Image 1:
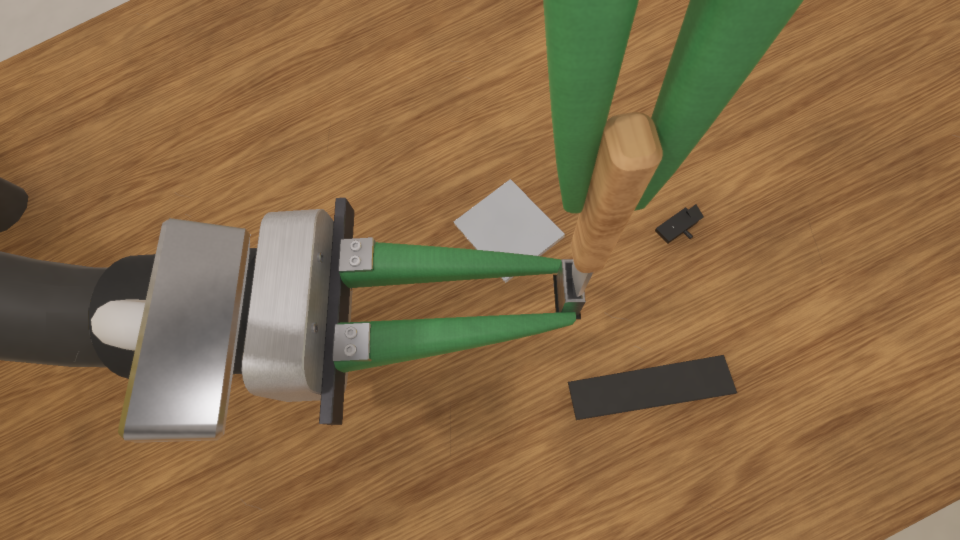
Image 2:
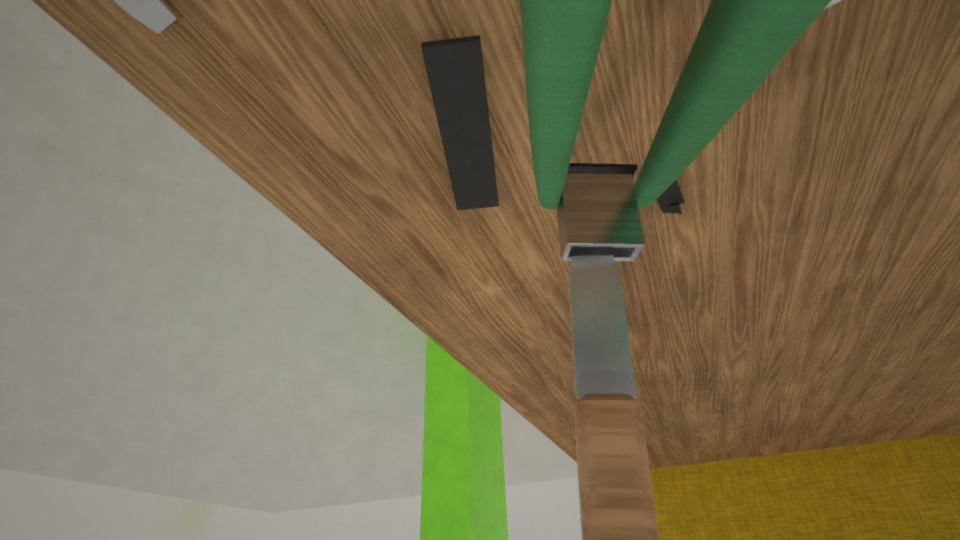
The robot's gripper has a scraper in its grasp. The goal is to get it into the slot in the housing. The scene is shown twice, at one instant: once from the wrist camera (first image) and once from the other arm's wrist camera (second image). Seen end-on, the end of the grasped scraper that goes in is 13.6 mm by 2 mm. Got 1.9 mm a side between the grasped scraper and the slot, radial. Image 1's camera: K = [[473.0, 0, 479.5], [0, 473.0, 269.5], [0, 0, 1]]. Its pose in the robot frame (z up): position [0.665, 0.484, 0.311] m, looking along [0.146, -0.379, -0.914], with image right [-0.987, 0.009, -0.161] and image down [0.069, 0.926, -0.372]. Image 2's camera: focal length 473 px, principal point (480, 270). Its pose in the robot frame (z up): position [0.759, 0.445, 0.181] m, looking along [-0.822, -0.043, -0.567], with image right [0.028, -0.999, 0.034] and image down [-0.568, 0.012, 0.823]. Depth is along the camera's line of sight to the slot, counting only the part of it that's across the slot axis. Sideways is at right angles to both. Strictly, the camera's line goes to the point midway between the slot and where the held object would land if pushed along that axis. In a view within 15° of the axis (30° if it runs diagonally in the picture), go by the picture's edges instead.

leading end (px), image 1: (575, 284)
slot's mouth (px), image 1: (573, 279)
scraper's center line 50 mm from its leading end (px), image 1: (591, 245)
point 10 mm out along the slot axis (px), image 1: (576, 272)
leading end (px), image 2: (592, 256)
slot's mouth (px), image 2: (602, 253)
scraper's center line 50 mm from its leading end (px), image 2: (610, 446)
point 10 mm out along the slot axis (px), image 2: (606, 285)
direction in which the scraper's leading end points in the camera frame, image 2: [0.04, -0.87, 0.50]
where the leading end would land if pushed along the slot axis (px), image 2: (591, 254)
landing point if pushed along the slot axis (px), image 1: (575, 285)
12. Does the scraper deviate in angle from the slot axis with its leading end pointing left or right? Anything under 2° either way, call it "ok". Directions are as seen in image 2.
ok
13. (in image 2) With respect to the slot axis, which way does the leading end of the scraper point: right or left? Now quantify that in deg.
right, 2°
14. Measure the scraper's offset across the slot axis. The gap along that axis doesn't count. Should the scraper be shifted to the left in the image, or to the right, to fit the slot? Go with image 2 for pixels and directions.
It should be shifted to the right.
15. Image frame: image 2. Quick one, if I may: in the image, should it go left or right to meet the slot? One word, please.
right
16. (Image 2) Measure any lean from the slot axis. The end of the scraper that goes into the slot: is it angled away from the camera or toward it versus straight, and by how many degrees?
Away from the camera, 2°
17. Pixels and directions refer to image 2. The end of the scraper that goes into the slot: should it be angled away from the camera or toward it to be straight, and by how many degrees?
Toward the camera, 2°
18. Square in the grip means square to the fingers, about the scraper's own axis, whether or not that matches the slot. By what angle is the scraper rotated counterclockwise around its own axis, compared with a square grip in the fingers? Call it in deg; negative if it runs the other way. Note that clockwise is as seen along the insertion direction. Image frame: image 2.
6
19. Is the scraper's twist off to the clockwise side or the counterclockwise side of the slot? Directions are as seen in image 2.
counterclockwise
